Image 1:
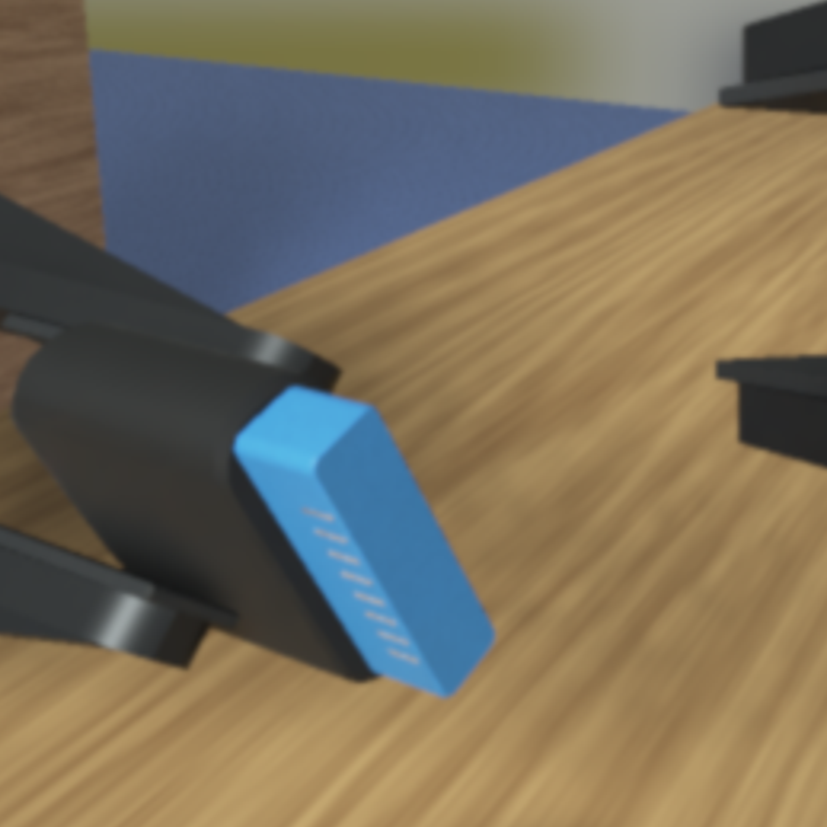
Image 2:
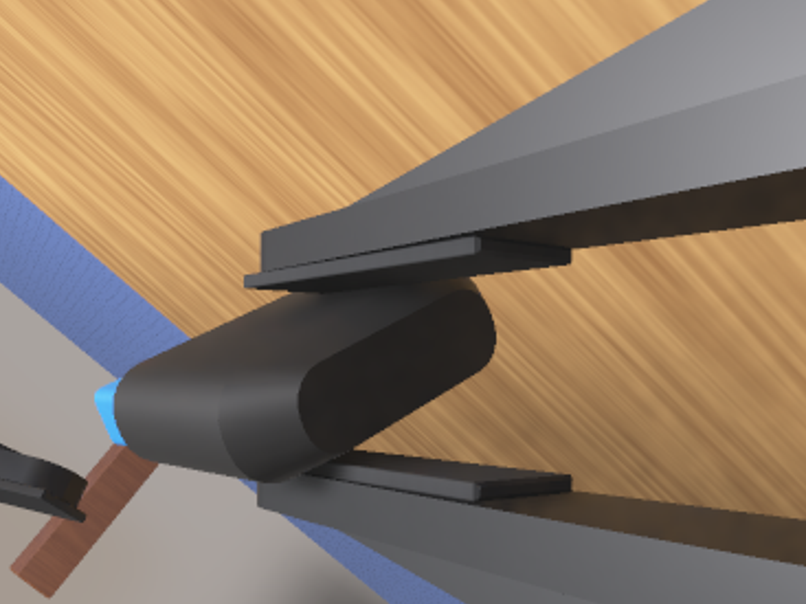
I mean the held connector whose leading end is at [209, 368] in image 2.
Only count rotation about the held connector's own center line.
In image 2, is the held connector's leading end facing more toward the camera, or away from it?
Away
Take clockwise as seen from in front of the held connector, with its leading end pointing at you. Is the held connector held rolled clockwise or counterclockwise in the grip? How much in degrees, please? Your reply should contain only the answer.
Clockwise, 24.8°
